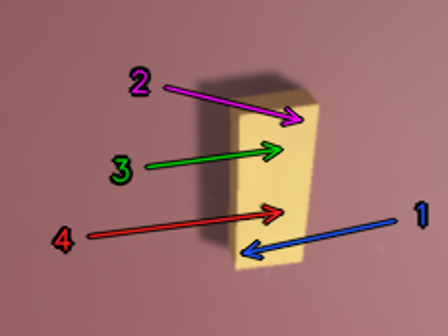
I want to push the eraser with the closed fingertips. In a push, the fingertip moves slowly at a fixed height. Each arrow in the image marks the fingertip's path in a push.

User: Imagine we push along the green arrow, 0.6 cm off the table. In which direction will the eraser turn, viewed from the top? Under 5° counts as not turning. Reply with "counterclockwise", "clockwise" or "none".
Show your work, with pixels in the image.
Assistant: The push goes from (147, 167) to (279, 149).
In the image, it goes mostly right.
The center of mass is at (268, 185).
The push's line passes above the center of mass.
Pushing right, above the center of mass, turns it clockwise.
Answer: clockwise
